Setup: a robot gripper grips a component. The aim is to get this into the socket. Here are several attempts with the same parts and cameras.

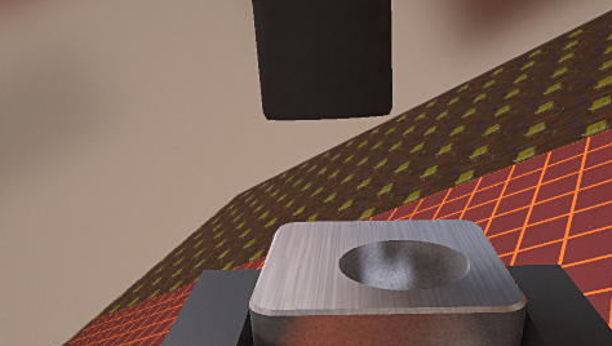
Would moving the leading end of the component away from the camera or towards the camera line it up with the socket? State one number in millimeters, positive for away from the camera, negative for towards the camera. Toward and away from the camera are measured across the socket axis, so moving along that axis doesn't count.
-0.7
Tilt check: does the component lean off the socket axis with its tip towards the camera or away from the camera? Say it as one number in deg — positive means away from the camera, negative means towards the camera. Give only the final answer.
-5
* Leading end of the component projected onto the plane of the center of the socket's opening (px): (333, 261)
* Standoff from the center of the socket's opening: 28.4 mm

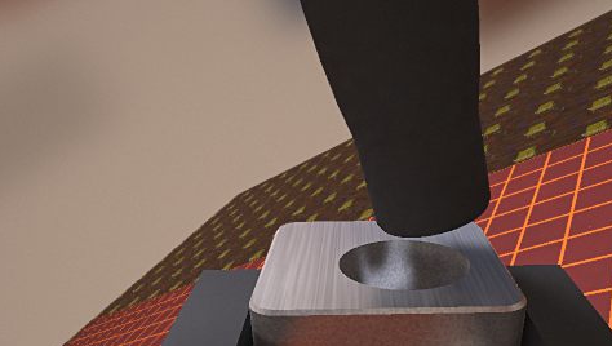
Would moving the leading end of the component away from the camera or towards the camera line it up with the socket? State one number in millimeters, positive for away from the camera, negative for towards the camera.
-4.9
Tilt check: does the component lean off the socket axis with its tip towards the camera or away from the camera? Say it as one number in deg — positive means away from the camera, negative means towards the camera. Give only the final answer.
6
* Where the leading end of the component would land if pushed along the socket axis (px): (430, 254)
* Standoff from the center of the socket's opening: 9.3 mm

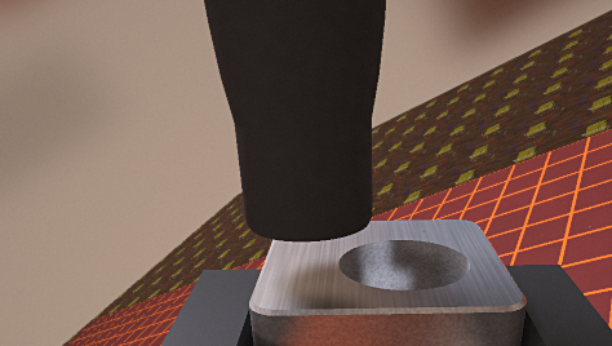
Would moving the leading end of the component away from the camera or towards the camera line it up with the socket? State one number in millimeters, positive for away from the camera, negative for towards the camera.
5.4
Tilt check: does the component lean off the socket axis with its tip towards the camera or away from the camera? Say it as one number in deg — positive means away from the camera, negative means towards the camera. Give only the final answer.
0
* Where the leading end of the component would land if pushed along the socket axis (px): (312, 274)
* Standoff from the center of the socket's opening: 10.7 mm

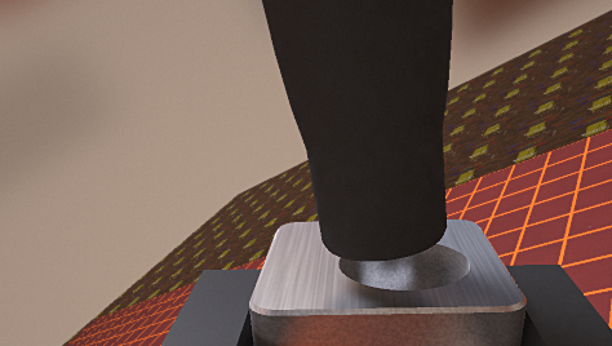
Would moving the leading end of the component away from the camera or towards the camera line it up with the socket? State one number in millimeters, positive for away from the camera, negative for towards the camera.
6.3
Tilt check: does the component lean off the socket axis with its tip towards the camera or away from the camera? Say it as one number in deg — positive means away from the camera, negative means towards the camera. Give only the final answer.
3
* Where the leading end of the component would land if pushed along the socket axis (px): (383, 274)
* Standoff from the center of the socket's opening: 8.0 mm

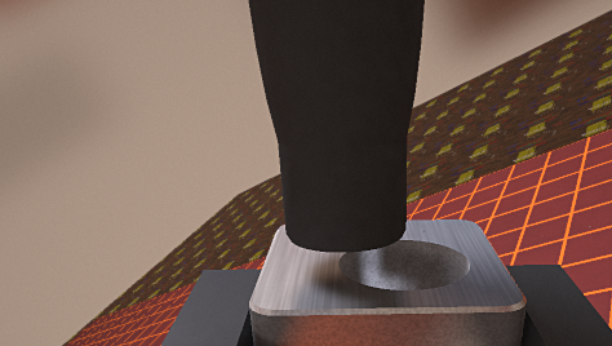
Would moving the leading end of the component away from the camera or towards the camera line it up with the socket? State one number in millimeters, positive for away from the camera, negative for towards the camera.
2.1
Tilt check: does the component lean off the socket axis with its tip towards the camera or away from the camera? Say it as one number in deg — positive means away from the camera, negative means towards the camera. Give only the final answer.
-2
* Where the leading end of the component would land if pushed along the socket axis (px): (347, 266)
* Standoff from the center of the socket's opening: 6.9 mm

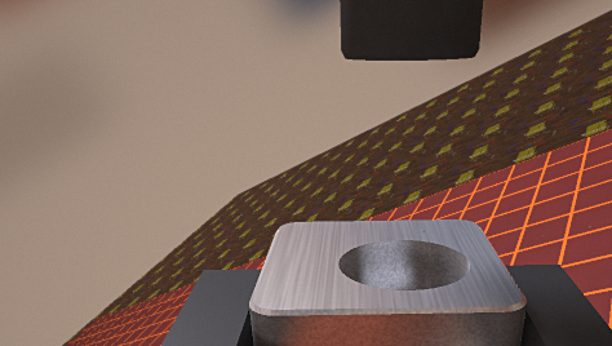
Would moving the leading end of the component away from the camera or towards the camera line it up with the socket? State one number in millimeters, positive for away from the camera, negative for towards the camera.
0.0
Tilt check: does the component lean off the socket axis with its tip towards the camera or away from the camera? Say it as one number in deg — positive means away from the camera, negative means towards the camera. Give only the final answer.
0
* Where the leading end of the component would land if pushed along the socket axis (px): (403, 262)
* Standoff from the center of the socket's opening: 38.0 mm

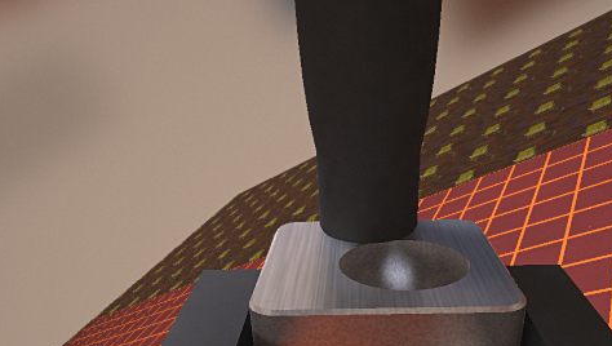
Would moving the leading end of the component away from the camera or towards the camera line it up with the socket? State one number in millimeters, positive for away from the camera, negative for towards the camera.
-21.8
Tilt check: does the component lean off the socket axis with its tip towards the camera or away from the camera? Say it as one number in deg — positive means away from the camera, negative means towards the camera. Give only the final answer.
1
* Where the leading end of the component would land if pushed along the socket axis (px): (368, 227)
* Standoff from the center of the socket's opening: 0.3 mm

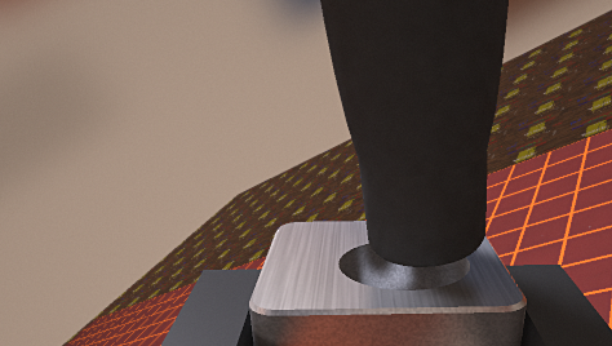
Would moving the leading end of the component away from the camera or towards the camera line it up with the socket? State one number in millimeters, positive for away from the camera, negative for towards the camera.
-1.5
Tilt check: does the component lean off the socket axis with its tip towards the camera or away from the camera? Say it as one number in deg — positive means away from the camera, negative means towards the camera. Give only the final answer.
9
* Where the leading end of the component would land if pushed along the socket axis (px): (425, 260)
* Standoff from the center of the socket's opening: 4.9 mm
